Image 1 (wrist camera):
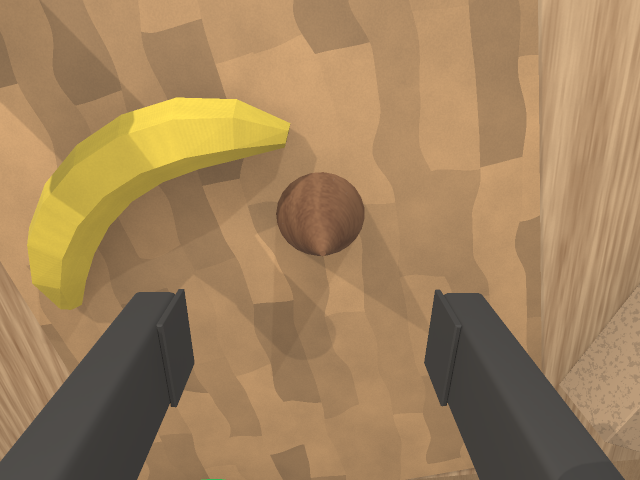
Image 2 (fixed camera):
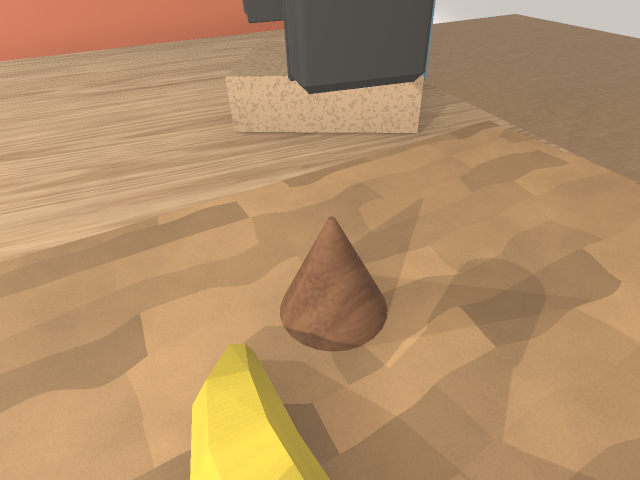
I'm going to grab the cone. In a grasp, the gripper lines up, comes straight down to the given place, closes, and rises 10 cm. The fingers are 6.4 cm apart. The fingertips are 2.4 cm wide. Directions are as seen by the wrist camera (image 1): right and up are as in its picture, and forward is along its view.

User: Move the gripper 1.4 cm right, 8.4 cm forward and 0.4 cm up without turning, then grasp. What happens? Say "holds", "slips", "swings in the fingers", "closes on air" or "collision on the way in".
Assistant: closes on air
